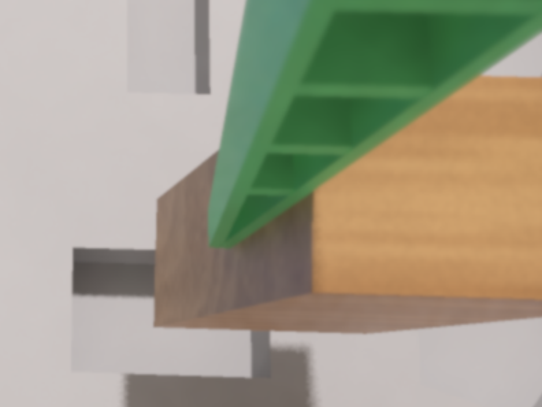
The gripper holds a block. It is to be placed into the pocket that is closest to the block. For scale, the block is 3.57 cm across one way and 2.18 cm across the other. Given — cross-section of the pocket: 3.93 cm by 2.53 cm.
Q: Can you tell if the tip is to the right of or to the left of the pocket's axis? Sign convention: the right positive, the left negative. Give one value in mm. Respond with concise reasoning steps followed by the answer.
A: Tip at [260, 266], pocket at [170, 311]
Gap along the axis ≈ 29.0 mm
Pushed straight in, it lands at [212, 301]
Its miss has a component of 42.3 px to the right
Scale that way ≈ 5.03 px/mm
Offset = 42.3 / 5.03 = 8.4 mm
So: 8.4

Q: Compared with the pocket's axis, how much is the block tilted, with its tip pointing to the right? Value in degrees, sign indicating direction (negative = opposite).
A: 0

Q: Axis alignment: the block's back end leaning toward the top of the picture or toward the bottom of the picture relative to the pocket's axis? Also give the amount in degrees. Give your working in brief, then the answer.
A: Tip at [260, 266]
50 mm back along its center line: [406, 217]
If it were straight, that would be at [402, 163]
The difference has a component of 53.3 px toward the bottom of the picture
At about 8.26 px/mm, that's 53.3 / 8.26 = 6.5 mm
Its back end leans asin(6.5 / 50) = 7° that way, so its tip points toward the top of the picture
So: Down, 7°

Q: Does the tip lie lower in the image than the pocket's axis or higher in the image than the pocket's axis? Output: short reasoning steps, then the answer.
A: Tip at [260, 266], pocket at [170, 311]
Gap along the axis ≈ 29.0 mm
Pushed straight in, it lands at [212, 301]
Its miss has a component of 10.1 px toward the top of the picture
Scale that way ≈ 4.93 px/mm
Offset = 10.1 / 4.93 = 2.0 mm
So: Higher

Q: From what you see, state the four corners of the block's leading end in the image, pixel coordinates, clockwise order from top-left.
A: [156, 199], [368, 205], [365, 334], [153, 327]

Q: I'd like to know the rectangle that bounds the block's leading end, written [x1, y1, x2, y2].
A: [153, 199, 368, 334]

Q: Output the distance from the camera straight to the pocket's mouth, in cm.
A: 19.5 cm

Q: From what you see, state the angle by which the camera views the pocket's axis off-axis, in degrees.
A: 18°

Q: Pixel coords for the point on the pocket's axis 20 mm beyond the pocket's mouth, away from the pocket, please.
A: [197, 290]

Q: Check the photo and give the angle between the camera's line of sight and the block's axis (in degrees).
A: 20°
